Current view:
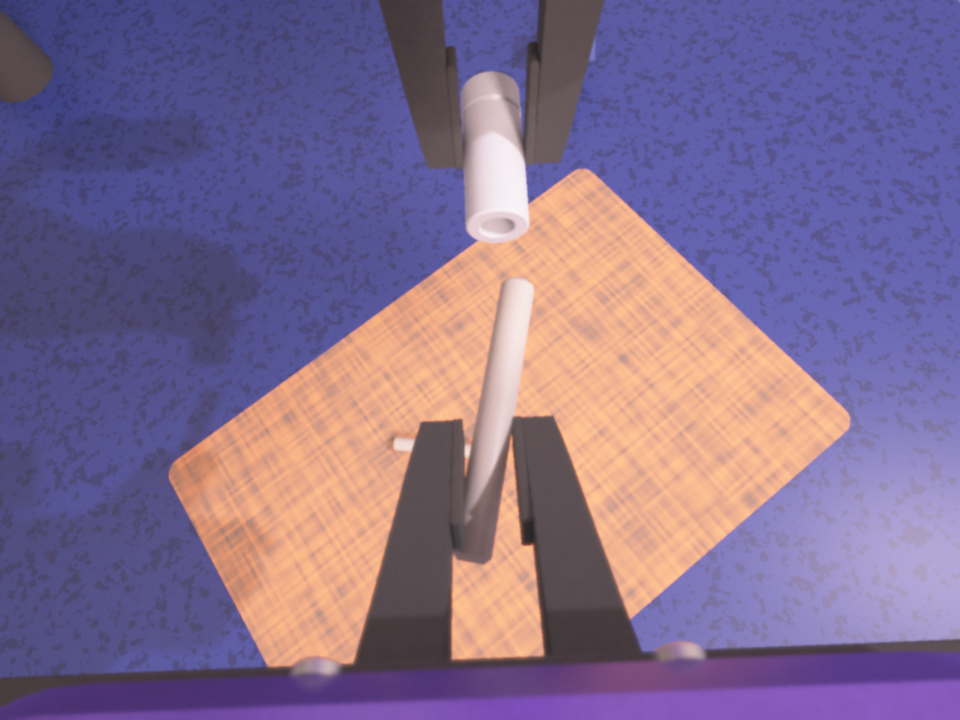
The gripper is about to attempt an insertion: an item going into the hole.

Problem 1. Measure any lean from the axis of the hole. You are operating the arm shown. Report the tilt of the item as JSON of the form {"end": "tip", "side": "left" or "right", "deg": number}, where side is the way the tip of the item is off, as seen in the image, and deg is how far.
{"end": "tip", "side": "right", "deg": 11.9}
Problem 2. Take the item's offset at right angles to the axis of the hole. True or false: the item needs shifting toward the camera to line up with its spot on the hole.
True
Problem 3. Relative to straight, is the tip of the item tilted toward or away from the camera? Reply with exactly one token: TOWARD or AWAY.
AWAY
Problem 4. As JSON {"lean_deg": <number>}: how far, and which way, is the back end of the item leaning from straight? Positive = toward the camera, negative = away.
{"lean_deg": 6.5}
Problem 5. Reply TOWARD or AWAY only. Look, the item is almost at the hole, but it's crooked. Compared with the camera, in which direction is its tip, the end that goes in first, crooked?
AWAY
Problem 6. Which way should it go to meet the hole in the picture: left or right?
Left
